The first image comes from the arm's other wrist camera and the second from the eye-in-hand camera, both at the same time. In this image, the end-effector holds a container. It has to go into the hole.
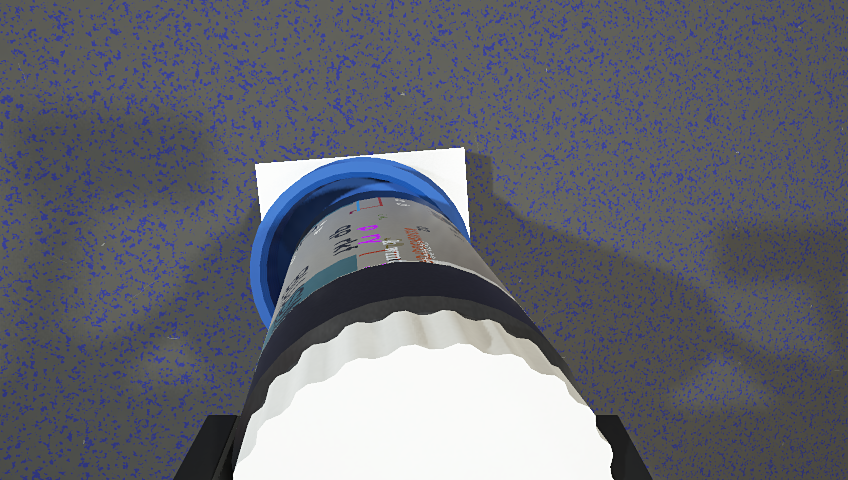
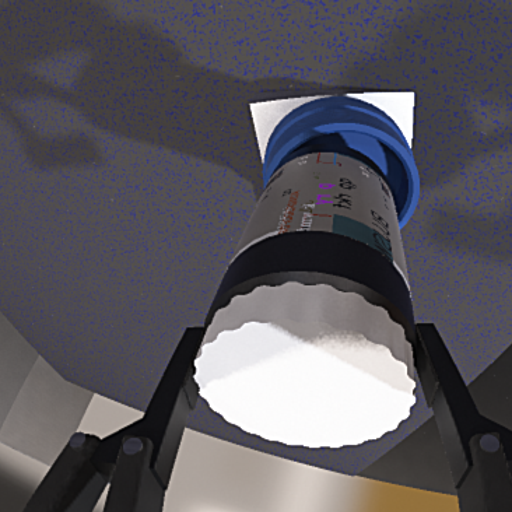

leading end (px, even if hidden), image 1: [381, 277]
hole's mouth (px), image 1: [361, 274]
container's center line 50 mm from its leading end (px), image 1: [393, 340]
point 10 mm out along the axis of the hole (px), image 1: [359, 280]
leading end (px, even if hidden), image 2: [329, 201]
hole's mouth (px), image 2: [342, 195]
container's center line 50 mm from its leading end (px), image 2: [321, 258]
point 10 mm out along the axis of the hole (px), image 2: [344, 205]
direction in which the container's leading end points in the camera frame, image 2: [0.15, -0.73, 0.66]
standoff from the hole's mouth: 6 mm
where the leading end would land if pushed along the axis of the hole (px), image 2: [328, 195]
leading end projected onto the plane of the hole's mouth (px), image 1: [382, 274]
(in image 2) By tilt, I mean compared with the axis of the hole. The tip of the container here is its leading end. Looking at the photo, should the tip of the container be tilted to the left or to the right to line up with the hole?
To the left.
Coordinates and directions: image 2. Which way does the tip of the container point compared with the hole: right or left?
Right
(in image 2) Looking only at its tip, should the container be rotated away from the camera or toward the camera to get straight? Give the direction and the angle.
Toward the camera, 9°
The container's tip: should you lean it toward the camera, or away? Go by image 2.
toward
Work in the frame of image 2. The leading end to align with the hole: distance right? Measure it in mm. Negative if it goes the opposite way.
7
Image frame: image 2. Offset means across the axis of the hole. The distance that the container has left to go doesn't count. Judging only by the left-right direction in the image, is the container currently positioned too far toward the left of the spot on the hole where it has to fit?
Yes
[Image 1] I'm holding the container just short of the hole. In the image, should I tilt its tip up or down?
Down
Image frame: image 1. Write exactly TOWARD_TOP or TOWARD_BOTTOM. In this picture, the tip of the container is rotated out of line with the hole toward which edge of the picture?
TOWARD_TOP
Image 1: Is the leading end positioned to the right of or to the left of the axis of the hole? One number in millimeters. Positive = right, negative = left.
7
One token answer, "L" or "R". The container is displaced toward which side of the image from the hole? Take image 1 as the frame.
R
